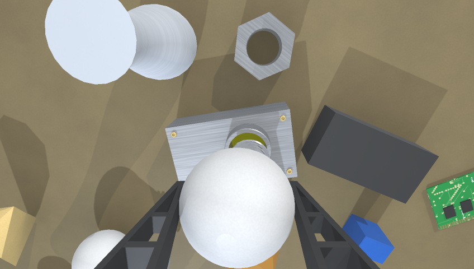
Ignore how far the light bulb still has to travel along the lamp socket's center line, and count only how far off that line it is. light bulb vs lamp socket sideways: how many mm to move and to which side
1.8 mm, left

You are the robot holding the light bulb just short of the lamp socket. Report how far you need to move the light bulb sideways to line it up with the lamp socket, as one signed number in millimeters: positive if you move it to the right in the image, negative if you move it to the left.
-1.8 mm

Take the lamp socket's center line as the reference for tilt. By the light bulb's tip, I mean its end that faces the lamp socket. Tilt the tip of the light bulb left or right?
Left

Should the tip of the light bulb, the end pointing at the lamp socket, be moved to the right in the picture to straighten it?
No

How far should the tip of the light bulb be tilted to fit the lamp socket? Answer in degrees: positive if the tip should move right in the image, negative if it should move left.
-5°
